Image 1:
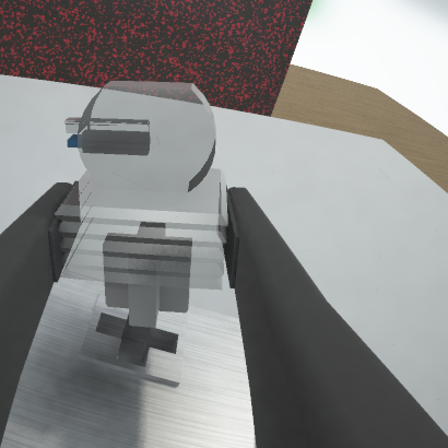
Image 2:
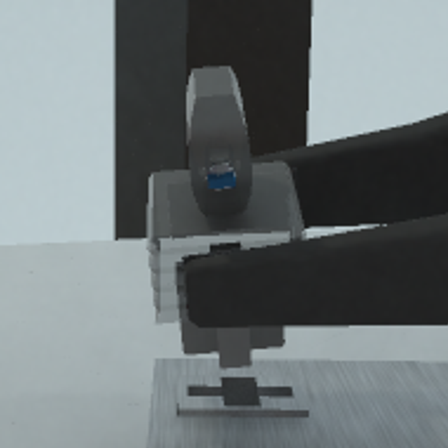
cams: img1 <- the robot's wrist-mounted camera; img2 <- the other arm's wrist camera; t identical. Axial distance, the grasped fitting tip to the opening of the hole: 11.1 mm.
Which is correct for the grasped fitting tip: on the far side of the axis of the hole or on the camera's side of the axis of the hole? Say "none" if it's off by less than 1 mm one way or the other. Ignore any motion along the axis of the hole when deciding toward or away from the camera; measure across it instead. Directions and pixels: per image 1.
far side
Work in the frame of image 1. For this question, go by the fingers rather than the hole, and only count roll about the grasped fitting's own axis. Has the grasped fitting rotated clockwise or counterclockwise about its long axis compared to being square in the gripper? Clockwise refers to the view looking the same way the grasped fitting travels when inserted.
clockwise
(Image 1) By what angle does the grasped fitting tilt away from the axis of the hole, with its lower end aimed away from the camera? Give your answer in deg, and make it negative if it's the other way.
-5
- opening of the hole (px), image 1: (137, 333)
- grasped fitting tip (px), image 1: (148, 303)
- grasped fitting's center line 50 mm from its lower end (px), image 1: (148, 128)
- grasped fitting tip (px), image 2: (233, 344)
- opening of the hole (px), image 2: (240, 391)
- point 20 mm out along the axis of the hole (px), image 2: (242, 305)
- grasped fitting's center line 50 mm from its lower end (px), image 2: (217, 132)
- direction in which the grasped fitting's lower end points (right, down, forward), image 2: [0.07, 0.87, 0.49]
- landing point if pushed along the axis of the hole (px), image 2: (232, 391)
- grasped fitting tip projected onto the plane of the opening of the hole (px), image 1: (139, 329)
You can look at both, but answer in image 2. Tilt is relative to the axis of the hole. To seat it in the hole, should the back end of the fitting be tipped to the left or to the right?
right
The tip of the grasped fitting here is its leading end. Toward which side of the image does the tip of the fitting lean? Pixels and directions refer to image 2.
Right
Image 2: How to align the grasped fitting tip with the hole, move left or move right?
right
